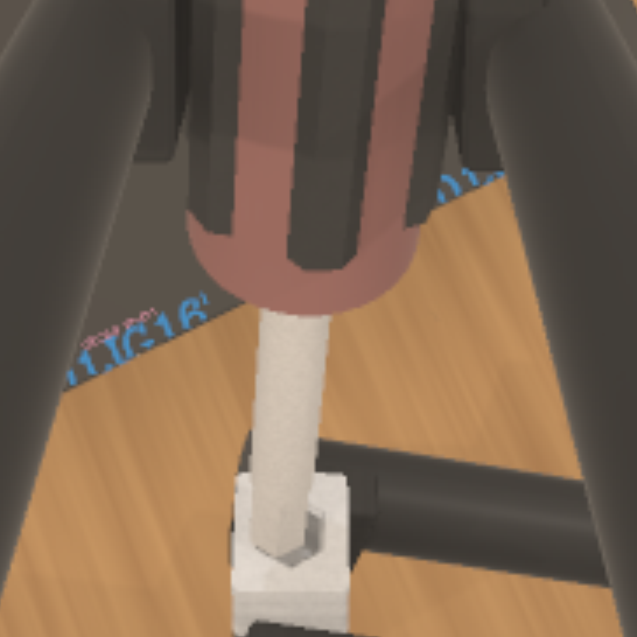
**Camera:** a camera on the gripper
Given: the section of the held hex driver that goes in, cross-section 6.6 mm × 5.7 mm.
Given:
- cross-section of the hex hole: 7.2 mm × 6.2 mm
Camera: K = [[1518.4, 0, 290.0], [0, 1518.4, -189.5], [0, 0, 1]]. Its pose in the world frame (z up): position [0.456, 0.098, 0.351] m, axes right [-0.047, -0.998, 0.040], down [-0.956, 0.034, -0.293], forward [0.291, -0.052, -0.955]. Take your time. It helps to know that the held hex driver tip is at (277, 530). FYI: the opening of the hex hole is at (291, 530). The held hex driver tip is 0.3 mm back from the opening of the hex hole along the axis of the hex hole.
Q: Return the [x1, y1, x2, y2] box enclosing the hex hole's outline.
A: [261, 500, 320, 560]
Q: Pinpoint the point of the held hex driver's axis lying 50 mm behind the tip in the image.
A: (304, 209)
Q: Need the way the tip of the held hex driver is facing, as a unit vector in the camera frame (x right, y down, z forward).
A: [-0.05, 0.83, 0.55]
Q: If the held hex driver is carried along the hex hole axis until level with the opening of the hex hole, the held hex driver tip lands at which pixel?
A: (277, 532)
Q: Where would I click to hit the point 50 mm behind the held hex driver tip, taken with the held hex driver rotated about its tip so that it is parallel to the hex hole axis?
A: (274, 207)
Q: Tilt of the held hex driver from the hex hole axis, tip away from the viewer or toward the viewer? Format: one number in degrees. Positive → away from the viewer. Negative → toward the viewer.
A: 0
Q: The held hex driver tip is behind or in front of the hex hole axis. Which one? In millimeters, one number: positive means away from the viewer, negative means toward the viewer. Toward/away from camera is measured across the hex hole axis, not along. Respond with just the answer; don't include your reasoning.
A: -0.2
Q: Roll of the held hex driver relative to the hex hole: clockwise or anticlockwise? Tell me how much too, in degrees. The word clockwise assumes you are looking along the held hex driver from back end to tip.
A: Clockwise, 1°
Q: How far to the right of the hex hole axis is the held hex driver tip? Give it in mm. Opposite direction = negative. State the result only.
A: -1.5
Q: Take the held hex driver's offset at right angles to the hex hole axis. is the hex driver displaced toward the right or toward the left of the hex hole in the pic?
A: toward the left
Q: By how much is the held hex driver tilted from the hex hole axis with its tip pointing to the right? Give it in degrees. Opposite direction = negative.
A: -3
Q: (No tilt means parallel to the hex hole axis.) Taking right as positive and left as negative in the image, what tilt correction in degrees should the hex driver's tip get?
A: 3°
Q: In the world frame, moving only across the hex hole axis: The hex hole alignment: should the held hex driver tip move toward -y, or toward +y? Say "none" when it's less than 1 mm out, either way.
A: -y
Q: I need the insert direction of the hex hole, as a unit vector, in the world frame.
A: [-0.64, 0.00, -0.77]
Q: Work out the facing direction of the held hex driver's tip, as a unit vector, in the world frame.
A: [-0.63, 0.05, -0.77]
